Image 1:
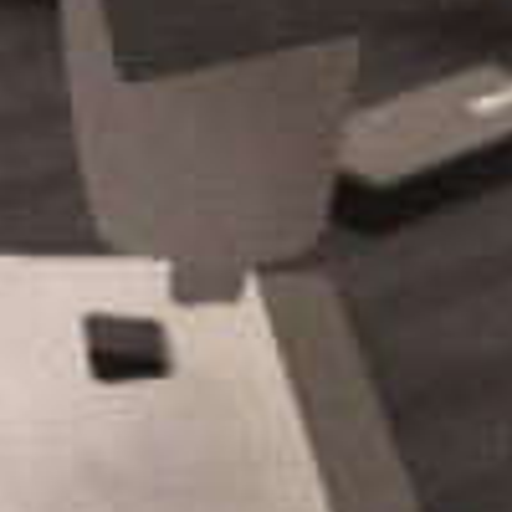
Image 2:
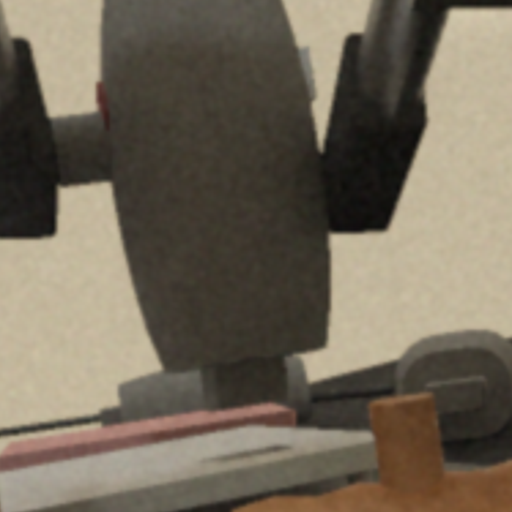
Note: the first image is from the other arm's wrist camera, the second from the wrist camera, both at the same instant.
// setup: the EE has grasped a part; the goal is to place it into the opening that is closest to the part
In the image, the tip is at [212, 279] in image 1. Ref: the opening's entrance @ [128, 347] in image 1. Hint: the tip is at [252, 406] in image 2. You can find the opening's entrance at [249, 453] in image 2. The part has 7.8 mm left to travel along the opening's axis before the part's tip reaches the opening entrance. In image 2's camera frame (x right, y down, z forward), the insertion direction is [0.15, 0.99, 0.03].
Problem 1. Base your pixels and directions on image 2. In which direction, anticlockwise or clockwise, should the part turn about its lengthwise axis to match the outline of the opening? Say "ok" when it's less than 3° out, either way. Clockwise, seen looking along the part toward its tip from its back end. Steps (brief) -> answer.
Across its tip, its midline runs from [211, 412] to [292, 399]
Matched to the opening, that would run from [214, 412] to [289, 400]
So it's rolled about 13° clockwise
Answer: Anticlockwise
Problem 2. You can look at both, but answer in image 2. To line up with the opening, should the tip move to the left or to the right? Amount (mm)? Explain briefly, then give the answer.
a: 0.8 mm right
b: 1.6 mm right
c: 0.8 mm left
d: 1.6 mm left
Tip at [252, 406], opening at [249, 453]
Gap along the axis ≈ 7.8 mm
Pushed straight in, it lands at [260, 457]
Its miss has a component of 10.3 px to the right
Scale that way ≈ 6.53 px/mm
Offset = 10.3 / 6.53 = 1.6 mm
Answer: d
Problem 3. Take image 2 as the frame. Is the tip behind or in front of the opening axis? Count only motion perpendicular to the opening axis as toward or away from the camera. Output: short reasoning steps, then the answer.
Image 2: tip at [252, 406], opening at [249, 453]
Image 1: tip at [212, 279], opening at [128, 347]
Let g be the gap along the axis, d the offset away from image 2's camera, and s the offset to the right in image 2
s ≈ 1.6 mm
In image 2 it looks 7.0 mm out along the axis: 0.99 g + 0.11 d = 7.0
In image 1 it looks 7.5 mm across the axis (right is positive): -0.96 d + 0.26 s = 7.5
Solving: g = 7.9 mm, d = -7.4 mm
Answer: In front
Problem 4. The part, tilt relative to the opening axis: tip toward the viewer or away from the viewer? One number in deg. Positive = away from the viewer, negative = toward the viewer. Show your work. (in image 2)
If it were straight, the part would be seen about 86° from end-on
It's seen about 90° from end-on
Its back end leans 90 - 86 = 4° away from the viewer, so its tip points toward the viewer
Answer: -4
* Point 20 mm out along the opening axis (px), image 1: [140, 147]
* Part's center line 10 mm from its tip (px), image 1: [213, 177]
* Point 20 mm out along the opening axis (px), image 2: [229, 327]
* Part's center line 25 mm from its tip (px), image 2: [226, 242]
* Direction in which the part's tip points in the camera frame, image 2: [0.16, 0.99, -0.03]
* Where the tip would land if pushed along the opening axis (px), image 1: [205, 354]
